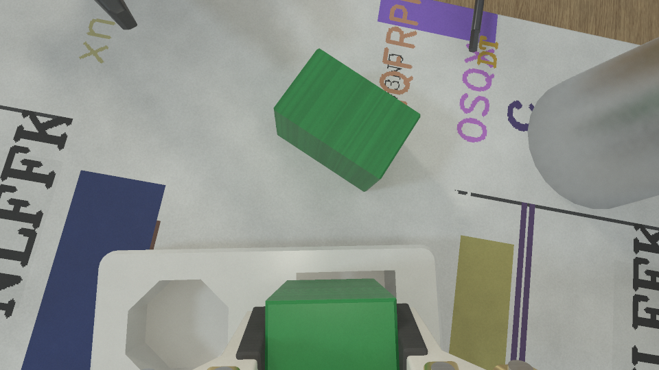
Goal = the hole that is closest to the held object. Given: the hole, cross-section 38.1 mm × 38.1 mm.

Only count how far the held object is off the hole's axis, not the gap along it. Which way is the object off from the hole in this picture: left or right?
left

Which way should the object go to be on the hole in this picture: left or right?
right

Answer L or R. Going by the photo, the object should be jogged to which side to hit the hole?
R

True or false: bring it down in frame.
True

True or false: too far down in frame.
False

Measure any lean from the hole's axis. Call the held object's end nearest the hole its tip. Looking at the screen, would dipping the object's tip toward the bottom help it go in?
Yes

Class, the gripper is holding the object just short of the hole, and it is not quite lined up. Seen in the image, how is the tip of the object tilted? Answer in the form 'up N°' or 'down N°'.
up 2°

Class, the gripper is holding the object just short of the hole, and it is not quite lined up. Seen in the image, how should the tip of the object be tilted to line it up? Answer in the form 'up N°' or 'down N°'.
down 2°

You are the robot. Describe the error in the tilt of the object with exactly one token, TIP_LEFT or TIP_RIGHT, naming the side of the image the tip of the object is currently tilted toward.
TIP_RIGHT

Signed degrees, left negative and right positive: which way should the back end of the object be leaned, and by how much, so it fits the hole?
+5°
